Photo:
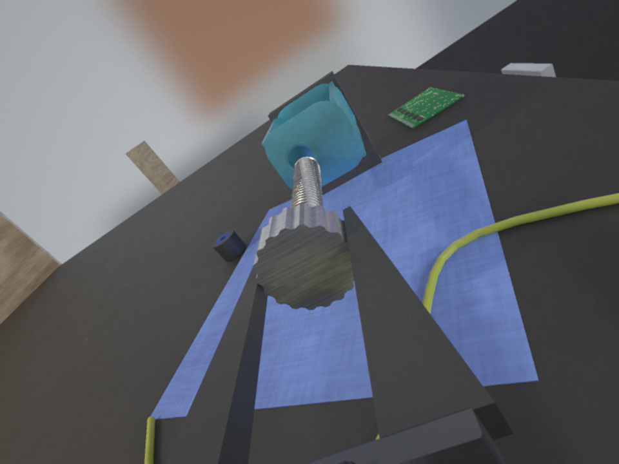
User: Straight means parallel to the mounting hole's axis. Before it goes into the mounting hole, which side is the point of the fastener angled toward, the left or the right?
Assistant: It's angled toward the left.
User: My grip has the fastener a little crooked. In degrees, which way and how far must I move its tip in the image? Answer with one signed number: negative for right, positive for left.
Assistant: -3°
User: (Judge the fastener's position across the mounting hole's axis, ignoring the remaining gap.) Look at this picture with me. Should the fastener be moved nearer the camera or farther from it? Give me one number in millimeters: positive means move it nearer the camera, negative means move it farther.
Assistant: +5 mm
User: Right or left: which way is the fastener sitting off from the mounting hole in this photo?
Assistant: right
